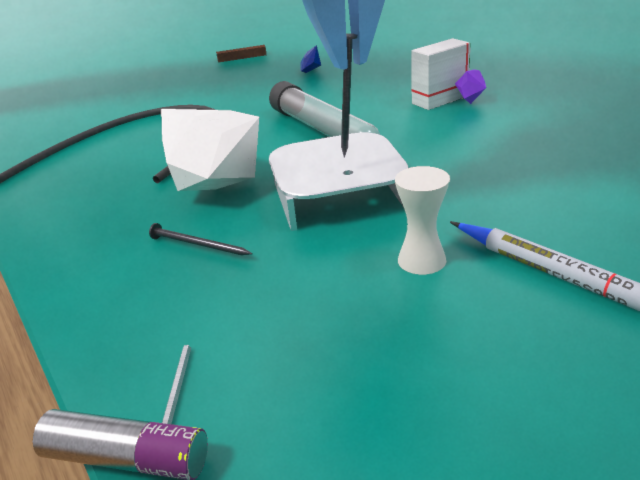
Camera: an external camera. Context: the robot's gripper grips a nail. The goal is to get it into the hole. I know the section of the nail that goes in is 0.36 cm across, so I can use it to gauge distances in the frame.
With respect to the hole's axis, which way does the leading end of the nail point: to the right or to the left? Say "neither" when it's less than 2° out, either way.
Left

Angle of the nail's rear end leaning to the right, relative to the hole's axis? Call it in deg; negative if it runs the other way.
6

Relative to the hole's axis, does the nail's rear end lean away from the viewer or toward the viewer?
Away

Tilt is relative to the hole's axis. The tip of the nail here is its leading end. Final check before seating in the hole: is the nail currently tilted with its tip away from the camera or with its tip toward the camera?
It is tilted with its tip 3° toward the camera.

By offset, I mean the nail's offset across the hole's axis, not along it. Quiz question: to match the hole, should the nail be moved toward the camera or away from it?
Toward it

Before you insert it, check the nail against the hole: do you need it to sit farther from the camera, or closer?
Closer

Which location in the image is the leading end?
(344, 157)

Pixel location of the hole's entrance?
(348, 172)

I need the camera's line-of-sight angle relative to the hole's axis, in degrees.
64°

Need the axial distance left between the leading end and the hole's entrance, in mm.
7 mm

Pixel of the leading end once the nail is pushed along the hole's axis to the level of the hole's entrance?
(345, 171)
